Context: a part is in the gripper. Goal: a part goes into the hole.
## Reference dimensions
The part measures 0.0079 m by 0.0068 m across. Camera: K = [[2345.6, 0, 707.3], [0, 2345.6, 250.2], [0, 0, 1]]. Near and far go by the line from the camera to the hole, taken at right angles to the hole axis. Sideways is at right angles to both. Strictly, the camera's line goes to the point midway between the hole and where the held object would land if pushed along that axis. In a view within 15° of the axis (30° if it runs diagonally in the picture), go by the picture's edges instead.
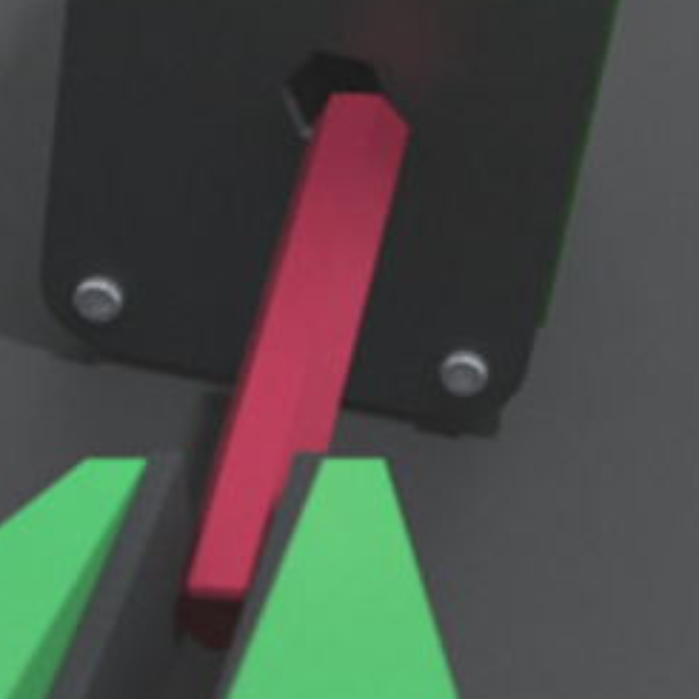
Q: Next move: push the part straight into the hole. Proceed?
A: No. Swing the part's back end 14° toward the camera, pivoting on its leading end. Twist it 13° clockwise, as seen from its back end. Move the part 2.7 mm left. Then guide it straight in.
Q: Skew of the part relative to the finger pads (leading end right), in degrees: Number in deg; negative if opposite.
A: 4
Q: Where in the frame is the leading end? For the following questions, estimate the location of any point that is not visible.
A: [362, 122]
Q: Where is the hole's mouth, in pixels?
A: [336, 98]
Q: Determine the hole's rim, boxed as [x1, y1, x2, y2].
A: [289, 57, 382, 139]
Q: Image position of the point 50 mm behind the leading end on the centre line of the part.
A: [229, 603]
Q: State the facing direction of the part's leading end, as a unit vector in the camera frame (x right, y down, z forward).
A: [0.07, -0.69, 0.72]
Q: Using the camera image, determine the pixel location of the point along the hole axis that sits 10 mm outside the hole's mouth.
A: [316, 154]
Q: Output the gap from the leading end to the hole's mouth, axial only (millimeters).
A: 2.8 mm
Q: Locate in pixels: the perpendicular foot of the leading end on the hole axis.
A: [330, 113]
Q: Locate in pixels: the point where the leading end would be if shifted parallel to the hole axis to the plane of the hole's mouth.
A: [367, 107]
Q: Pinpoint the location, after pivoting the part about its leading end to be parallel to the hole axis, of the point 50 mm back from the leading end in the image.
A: [246, 475]
